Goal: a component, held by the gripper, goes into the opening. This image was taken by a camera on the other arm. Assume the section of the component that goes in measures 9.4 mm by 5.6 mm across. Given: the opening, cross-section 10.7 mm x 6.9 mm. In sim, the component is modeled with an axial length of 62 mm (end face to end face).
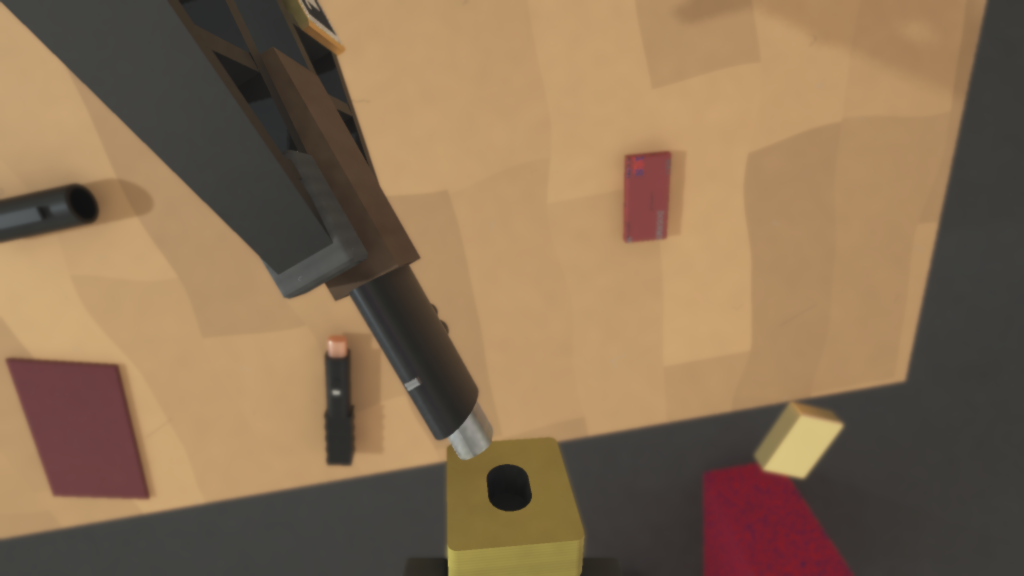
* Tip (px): (477, 444)
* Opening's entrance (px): (508, 486)
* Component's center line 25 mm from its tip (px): (396, 303)
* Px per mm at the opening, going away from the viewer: 4.4
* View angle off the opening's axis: 48 degrees
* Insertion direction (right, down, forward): [-0.01, 0.93, 0.38]
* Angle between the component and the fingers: 0 degrees
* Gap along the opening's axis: 8 mm
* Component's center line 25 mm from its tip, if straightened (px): (474, 295)
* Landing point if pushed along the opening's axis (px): (478, 487)

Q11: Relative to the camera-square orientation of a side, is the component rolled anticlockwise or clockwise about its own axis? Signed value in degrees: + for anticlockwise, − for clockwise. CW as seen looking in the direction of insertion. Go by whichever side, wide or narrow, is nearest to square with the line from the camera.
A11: -17

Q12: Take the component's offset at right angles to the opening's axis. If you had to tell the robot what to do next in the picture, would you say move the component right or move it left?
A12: I'd say move it right.

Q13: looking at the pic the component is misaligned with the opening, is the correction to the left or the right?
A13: to the right

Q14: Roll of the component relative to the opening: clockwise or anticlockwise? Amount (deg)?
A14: 5 degrees clockwise

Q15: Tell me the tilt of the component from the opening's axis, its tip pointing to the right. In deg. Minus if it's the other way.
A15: 29

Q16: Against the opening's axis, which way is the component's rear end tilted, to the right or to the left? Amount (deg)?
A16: 29 degrees left

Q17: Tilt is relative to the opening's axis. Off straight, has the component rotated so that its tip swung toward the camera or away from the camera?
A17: Toward the camera

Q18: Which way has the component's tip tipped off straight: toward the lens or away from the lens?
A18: Toward the lens, by 17°.

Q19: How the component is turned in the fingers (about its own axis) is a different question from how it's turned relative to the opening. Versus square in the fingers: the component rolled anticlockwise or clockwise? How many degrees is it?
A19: 2 degrees anticlockwise
